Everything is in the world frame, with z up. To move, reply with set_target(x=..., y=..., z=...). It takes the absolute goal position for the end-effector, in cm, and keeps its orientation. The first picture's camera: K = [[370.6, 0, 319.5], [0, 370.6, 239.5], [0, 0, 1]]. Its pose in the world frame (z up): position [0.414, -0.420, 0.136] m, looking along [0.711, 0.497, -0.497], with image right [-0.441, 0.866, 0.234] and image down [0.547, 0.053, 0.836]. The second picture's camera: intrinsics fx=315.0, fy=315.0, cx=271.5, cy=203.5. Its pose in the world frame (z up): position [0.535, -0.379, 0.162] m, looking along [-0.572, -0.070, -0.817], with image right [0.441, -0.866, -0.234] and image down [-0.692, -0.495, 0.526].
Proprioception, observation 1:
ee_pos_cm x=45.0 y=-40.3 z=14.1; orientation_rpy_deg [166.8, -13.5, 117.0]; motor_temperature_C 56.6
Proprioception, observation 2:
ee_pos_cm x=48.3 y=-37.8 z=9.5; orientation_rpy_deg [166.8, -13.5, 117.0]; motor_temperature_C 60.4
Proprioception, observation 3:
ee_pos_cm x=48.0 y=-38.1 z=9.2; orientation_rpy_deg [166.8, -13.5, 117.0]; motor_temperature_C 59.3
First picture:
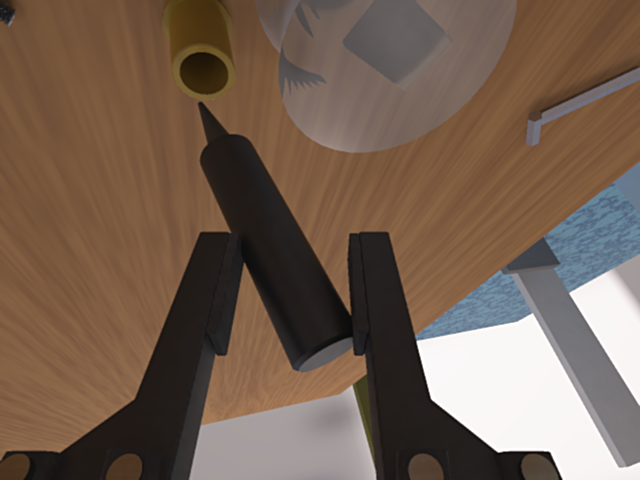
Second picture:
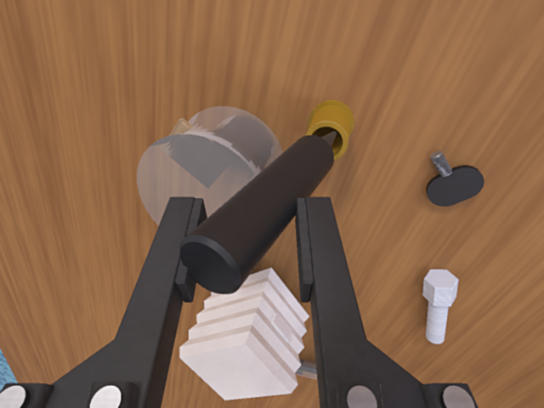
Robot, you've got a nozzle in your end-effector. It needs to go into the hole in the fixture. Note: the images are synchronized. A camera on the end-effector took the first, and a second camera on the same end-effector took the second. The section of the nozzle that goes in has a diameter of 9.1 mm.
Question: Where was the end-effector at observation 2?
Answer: x=48.3 y=-37.8 z=9.5
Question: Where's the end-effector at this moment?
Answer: x=48.0 y=-38.1 z=9.2
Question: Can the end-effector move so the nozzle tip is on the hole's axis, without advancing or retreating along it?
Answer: set_target(x=47.3, y=-38.1, z=9.2)
